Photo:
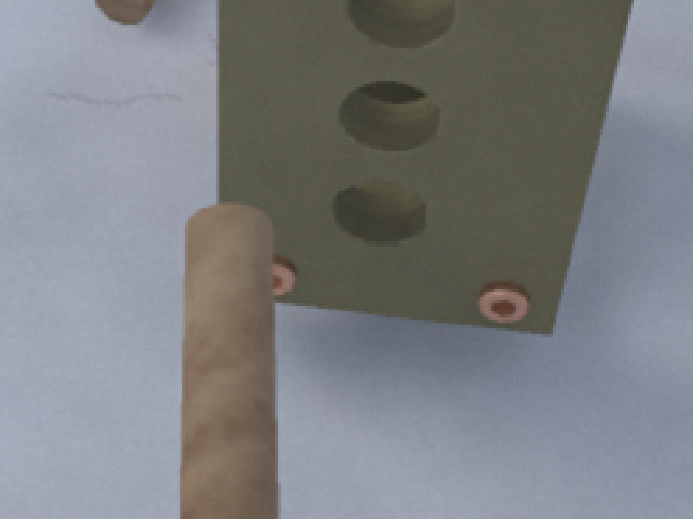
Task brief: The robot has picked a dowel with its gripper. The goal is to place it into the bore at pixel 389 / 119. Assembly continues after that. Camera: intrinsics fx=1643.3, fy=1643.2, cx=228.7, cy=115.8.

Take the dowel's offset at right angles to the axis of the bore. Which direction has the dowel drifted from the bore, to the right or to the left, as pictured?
It has drifted to the left.
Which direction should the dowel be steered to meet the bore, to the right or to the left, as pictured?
It should be steered to the right.
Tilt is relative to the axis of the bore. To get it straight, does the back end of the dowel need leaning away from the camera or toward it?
Toward the camera
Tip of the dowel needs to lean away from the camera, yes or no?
Yes
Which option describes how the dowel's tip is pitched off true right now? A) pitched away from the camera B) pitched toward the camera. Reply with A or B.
B
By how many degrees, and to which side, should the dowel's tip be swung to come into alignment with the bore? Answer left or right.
8 degrees, right
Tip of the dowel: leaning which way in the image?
Left
